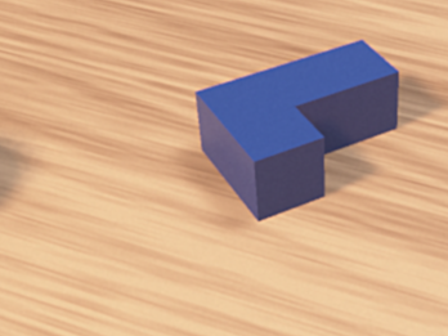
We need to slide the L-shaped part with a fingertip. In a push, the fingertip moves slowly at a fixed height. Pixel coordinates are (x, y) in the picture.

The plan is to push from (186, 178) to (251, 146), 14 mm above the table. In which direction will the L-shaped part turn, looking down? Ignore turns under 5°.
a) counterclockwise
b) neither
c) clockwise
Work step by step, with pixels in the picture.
In the picture, it goes mostly right.
The center of mass is at (294, 122).
The push's line passes through the center of mass.
Pushing right, through the center of mass, slides it with almost no turn.
Answer: b
